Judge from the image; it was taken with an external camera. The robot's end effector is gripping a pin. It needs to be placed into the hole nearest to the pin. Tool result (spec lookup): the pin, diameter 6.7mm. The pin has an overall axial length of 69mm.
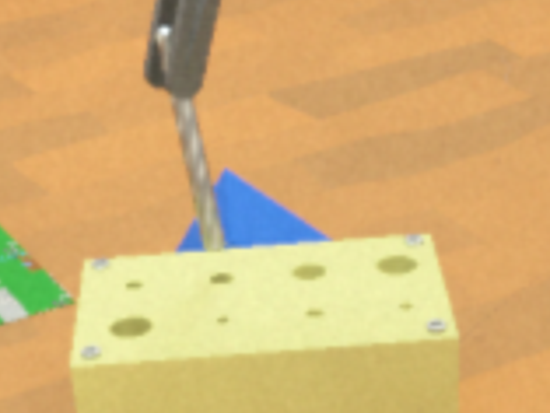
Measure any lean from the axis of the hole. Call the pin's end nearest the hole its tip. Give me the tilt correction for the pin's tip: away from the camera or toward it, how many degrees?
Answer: Away from the camera, 6.6°

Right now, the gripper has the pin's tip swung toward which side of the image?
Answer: Right

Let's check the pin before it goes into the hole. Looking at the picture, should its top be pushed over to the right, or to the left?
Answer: Right

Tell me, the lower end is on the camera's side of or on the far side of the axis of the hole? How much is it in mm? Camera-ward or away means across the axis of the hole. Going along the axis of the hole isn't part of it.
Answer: Can't tell exactly from this view: probably between 2.0 mm to the camera's side and 9.0 mm to the far side. A closer look or another angle would help.

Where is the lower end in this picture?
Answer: (215, 249)

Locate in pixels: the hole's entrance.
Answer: (221, 278)

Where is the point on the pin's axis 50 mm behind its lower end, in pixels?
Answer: (179, 89)

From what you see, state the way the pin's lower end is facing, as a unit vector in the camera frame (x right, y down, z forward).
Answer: [0.20, 0.90, 0.38]

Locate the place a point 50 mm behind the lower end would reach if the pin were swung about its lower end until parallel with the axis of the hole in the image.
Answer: (201, 92)

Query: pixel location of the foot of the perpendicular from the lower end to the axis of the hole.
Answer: (219, 255)

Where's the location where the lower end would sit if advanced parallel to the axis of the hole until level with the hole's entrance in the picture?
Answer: (217, 272)
